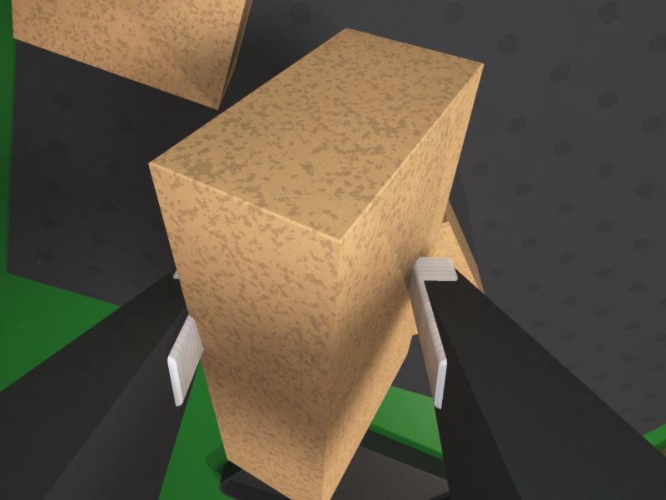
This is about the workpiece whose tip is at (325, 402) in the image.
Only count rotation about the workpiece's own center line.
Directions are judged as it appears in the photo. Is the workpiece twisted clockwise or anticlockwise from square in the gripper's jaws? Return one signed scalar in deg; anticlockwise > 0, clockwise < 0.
-28.3
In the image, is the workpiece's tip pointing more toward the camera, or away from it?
away
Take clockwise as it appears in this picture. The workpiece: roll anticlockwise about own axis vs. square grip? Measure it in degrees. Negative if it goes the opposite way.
-28.3
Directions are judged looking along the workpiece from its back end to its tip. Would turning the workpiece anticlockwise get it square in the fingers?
yes
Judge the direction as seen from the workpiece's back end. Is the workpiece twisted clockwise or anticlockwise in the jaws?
clockwise
